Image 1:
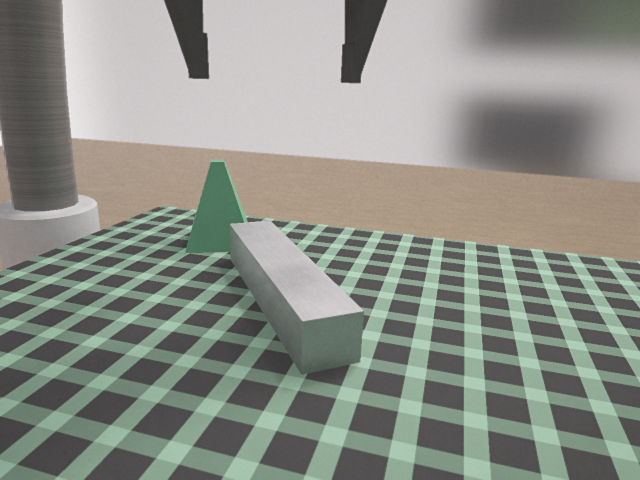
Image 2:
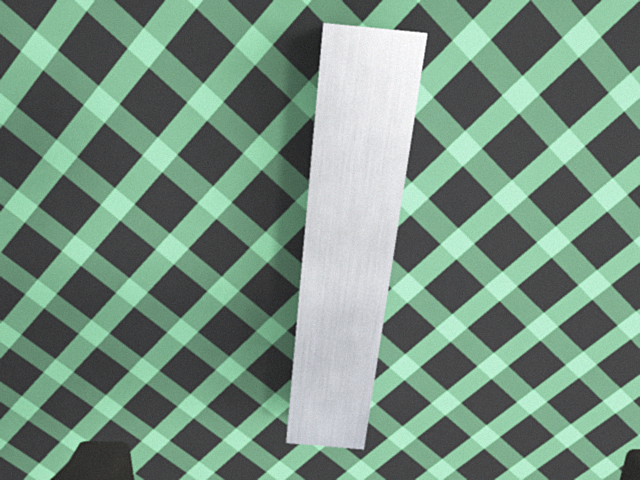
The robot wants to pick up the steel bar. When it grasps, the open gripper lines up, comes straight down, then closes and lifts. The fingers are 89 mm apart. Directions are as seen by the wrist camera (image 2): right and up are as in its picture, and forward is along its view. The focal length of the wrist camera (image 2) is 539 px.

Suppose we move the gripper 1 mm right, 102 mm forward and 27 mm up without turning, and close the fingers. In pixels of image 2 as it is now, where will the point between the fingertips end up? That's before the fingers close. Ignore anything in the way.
[351, 281]

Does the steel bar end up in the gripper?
No
